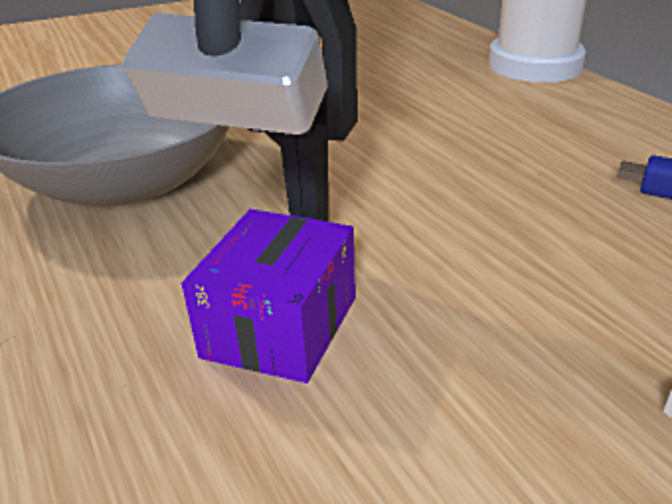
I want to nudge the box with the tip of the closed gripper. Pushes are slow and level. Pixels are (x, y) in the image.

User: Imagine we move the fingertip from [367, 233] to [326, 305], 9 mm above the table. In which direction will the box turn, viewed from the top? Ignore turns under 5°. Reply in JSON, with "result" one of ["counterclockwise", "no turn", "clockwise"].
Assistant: {"result": "clockwise"}
